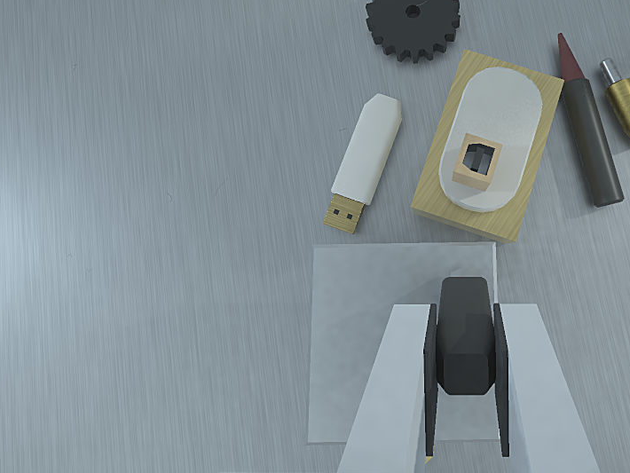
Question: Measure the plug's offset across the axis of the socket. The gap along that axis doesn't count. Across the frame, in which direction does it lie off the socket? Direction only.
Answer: left
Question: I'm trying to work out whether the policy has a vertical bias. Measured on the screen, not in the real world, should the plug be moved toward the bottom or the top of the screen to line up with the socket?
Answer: Top
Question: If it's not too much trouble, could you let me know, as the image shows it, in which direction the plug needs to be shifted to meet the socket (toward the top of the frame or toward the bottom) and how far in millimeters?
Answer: Toward the top of the frame, 35 mm
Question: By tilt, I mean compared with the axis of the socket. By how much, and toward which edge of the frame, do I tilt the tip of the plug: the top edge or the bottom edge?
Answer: 16° toward the bottom edge
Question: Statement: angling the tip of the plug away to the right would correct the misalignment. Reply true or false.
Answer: false
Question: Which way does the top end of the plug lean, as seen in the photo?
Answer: Left
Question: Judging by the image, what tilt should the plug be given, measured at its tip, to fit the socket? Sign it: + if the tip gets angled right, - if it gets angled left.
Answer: -2°
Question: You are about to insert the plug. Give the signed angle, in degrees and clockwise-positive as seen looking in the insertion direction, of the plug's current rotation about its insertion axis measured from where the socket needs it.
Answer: -19°
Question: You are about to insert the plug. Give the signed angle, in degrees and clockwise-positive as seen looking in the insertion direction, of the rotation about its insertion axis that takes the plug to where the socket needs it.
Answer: +19°
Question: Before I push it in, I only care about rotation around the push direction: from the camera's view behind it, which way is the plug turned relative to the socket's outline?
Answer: Counterclockwise
